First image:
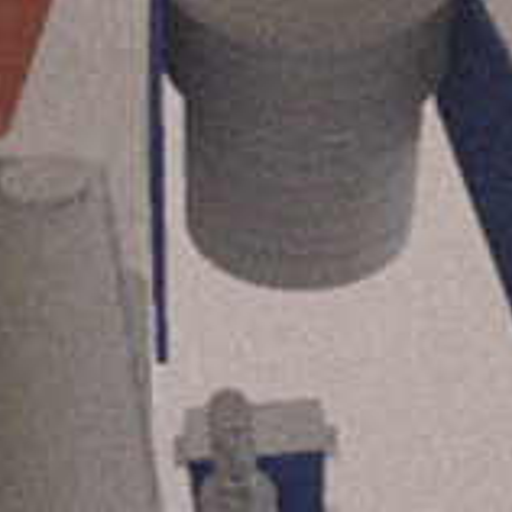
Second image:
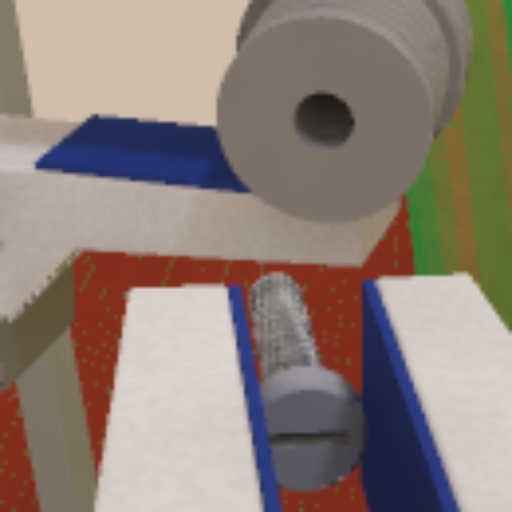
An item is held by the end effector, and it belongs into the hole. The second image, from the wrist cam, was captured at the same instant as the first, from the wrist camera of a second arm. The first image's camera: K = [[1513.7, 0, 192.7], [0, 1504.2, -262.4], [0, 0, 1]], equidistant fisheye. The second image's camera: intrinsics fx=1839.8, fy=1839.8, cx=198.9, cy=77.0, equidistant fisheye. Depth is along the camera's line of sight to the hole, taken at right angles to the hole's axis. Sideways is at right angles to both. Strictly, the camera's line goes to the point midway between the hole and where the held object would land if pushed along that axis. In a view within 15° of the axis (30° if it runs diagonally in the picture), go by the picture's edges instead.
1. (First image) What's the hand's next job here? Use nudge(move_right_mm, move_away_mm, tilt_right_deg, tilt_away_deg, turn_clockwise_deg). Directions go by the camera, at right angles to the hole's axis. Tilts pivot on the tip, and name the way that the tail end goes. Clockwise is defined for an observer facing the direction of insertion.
nudge(5.5, 0.6, -2, -15, 0)
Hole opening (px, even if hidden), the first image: (299, 215)
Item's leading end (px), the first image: (228, 406)
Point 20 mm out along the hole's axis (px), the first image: (291, 385)
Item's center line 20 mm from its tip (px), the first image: (237, 495)
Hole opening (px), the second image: (323, 121)
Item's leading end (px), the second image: (275, 297)
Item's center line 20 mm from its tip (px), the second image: (302, 416)
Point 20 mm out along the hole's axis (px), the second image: (281, 215)
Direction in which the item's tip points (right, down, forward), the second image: [-0.05, -0.26, 0.96]
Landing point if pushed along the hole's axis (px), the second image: (322, 184)
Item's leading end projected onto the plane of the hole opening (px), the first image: (229, 219)
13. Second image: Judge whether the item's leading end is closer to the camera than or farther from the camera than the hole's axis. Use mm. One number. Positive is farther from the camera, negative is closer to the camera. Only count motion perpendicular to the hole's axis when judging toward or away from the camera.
5.2
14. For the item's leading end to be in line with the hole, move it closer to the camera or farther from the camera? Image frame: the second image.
Closer
